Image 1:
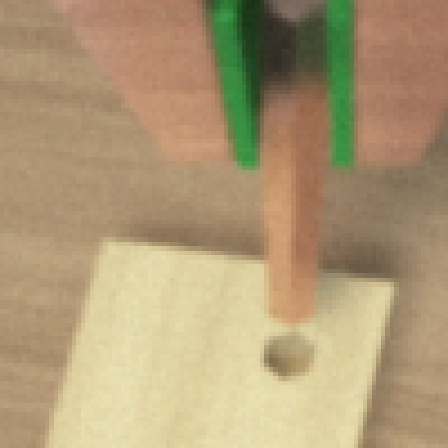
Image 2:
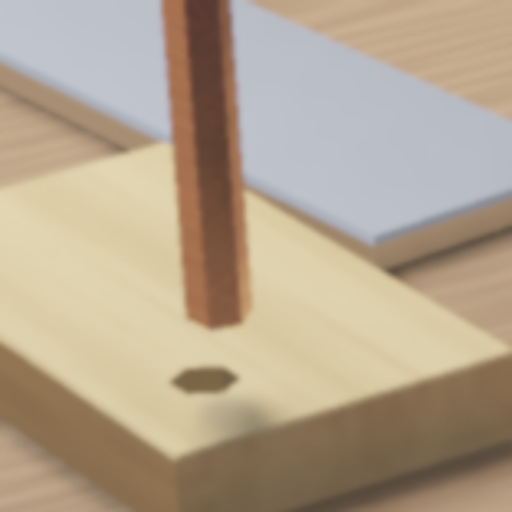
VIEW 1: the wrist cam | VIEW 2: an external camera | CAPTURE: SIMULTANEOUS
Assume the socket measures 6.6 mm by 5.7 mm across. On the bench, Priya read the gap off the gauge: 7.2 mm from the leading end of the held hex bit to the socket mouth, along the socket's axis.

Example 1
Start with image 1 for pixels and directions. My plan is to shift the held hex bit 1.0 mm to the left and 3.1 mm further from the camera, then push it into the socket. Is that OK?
No. That move goes the wrong way. Tilt the held hex bit's top 2.9° to the left, pivoting on its tip. Roll it 10.6° clockwise, as seen from its top. Shift the held hex bit 1.0 mm to the left and 3.1 mm nearer to the camera. Then push it straight in.

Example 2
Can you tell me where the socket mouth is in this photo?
(288, 355)

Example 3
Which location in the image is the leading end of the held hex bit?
(291, 305)

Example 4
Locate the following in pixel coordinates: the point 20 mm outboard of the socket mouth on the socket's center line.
(280, 283)

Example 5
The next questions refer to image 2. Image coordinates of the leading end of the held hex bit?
(219, 317)

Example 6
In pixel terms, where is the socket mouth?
(204, 380)

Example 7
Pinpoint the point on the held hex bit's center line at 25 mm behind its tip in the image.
(199, 54)

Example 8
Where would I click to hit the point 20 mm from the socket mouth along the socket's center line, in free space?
(191, 169)

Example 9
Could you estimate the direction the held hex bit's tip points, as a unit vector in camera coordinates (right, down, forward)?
[0.06, 0.83, 0.56]

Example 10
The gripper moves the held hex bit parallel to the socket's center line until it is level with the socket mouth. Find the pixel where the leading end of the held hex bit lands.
(224, 392)

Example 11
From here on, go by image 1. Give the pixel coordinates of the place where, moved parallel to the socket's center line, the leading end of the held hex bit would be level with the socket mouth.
(294, 330)

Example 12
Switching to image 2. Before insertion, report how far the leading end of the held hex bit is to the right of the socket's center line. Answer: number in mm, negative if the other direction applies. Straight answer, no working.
1.6

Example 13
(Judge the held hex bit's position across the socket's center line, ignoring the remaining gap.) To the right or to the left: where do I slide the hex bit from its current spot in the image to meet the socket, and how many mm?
To the left, 1.6 mm
